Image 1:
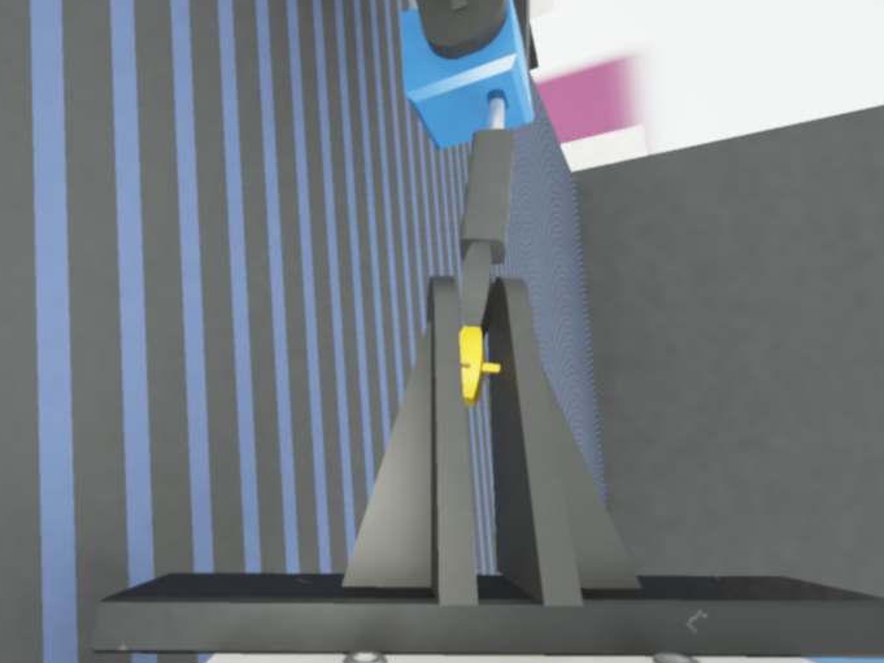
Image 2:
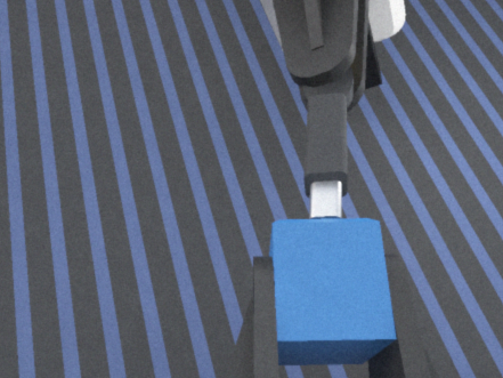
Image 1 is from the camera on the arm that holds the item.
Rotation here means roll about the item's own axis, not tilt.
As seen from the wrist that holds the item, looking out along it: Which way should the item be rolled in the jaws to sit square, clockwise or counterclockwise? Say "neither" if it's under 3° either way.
Clockwise
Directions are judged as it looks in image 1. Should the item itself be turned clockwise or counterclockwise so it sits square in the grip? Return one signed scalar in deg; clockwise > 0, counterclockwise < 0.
13
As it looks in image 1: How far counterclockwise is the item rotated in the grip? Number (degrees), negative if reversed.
13
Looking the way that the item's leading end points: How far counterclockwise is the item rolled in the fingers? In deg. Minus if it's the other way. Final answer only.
13
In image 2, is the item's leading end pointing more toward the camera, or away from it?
Toward
